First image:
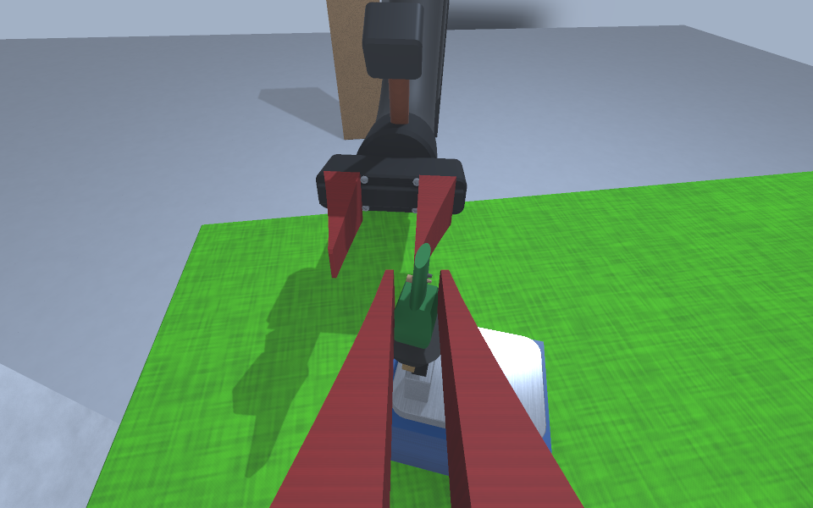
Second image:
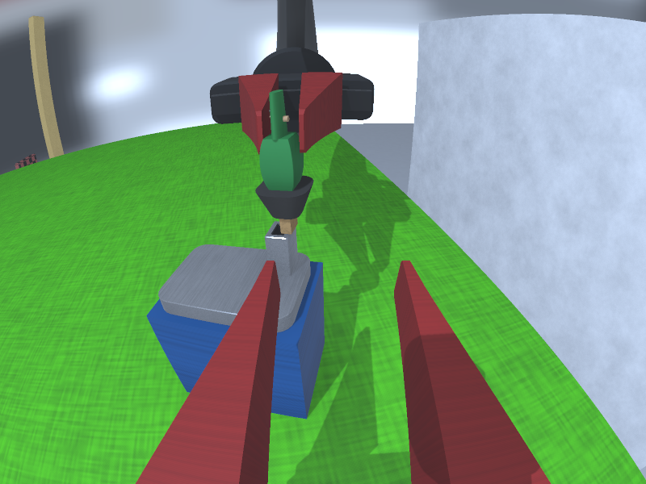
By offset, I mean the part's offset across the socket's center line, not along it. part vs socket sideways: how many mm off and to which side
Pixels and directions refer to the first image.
4.0 mm, left

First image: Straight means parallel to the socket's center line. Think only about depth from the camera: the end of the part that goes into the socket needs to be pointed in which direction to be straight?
Away from the camera

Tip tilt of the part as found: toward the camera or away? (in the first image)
As found, the tip is tilted 2.2° toward the camera.

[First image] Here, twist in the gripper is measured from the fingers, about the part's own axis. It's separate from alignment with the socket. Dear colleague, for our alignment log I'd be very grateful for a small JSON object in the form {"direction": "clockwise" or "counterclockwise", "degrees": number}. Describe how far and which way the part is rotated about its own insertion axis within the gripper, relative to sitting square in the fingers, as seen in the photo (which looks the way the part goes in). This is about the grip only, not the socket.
{"direction": "clockwise", "degrees": 15.8}

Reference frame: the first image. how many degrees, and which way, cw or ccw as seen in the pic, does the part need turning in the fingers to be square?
15.8° ccw
